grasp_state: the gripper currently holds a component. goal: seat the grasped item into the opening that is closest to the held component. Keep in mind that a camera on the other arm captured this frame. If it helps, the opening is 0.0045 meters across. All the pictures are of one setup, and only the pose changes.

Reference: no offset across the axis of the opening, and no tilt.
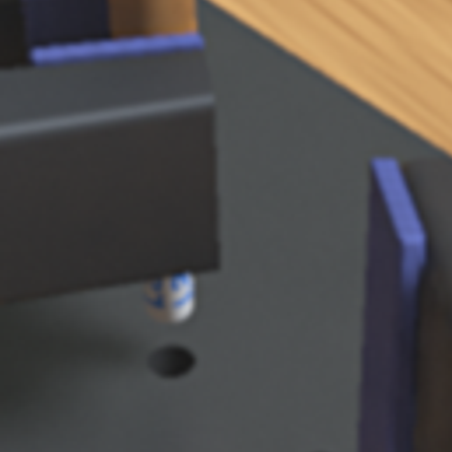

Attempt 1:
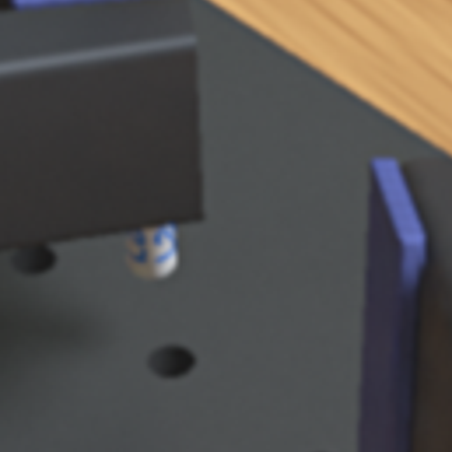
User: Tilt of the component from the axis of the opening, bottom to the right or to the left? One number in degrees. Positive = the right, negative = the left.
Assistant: 0
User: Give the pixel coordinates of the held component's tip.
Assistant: [151, 263]
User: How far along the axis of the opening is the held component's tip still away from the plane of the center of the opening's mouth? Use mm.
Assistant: 10 mm

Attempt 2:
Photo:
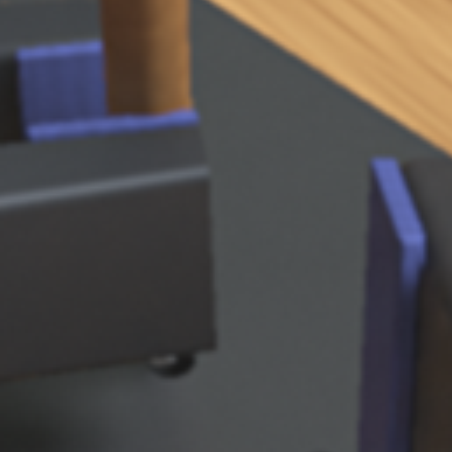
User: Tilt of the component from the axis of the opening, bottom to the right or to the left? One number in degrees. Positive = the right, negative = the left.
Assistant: 0
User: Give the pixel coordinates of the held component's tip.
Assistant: [159, 346]
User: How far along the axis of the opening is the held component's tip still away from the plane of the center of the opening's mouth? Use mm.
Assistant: 2 mm

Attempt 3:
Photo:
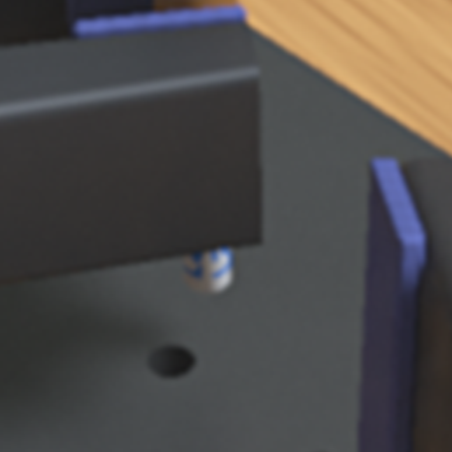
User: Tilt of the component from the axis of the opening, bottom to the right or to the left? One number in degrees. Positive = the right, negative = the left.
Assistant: 0
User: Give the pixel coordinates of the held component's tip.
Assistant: [207, 278]
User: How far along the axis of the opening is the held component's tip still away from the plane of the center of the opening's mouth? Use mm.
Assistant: 9 mm

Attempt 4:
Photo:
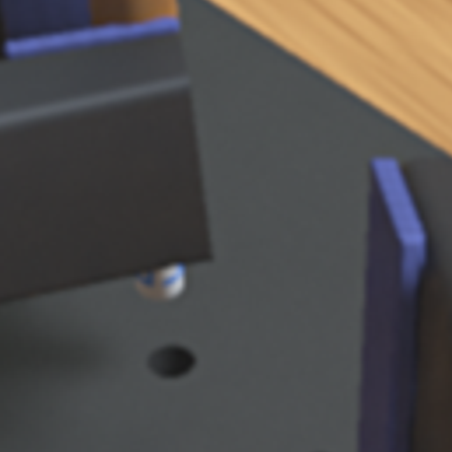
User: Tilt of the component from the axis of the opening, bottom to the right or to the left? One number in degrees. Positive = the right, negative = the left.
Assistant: 2
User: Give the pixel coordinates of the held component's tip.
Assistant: [159, 283]
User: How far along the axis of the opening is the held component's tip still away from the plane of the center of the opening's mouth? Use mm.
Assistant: 11 mm

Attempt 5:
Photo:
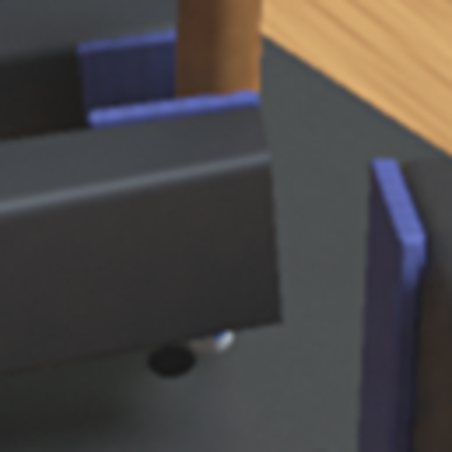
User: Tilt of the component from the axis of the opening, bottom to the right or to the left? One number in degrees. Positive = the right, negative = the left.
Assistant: -3
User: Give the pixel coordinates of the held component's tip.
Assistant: [208, 337]
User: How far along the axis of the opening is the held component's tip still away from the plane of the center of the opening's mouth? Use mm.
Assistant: 3 mm

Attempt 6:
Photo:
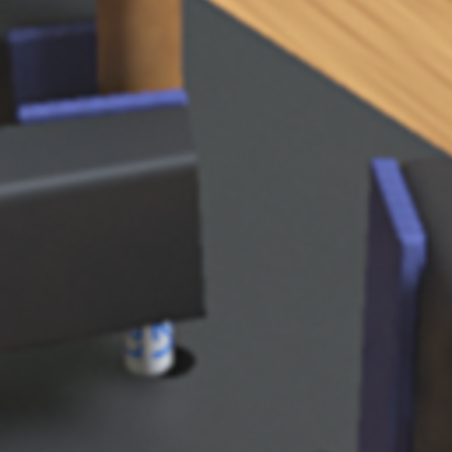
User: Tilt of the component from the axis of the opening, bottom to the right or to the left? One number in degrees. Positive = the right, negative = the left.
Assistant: -2
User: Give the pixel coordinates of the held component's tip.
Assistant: [147, 361]
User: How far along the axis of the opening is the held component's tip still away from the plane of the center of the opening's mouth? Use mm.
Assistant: 1 mm

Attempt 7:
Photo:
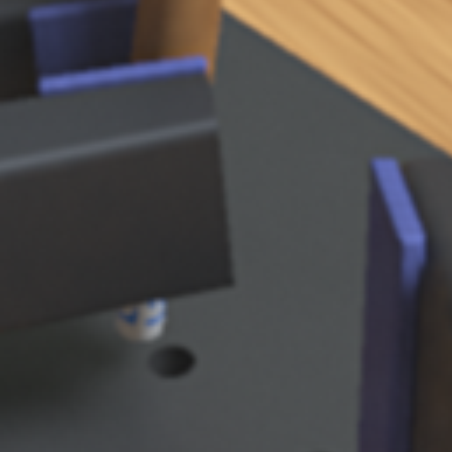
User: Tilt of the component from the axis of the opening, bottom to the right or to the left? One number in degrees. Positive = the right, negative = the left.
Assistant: -9
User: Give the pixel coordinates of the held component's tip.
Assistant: [138, 327]
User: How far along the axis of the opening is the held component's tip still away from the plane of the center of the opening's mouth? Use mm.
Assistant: 4 mm
